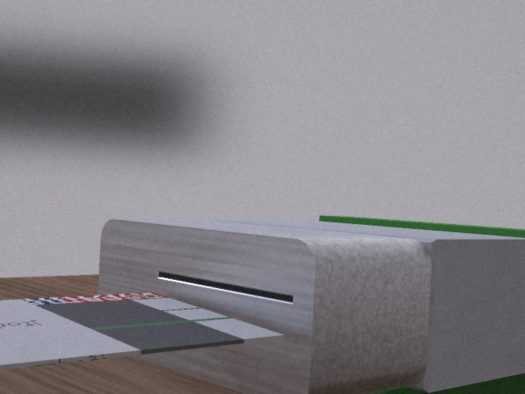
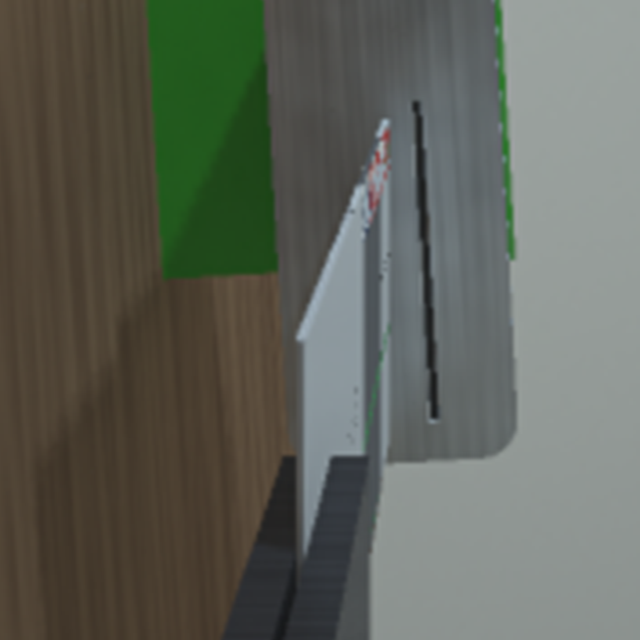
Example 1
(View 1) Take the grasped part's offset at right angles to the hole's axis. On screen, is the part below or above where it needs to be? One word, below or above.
below
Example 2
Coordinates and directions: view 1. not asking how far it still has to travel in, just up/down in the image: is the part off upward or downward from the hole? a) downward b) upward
a
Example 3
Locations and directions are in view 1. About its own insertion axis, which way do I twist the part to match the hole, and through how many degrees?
Counterclockwise, through 3 degrees.
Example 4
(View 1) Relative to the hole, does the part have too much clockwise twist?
Yes.
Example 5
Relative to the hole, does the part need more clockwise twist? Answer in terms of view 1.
No.
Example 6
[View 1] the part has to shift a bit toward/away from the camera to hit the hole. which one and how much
away, 0.7 mm
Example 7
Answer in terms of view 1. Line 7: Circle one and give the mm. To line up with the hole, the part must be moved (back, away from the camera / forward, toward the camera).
Back, away from the camera, 0.7 mm
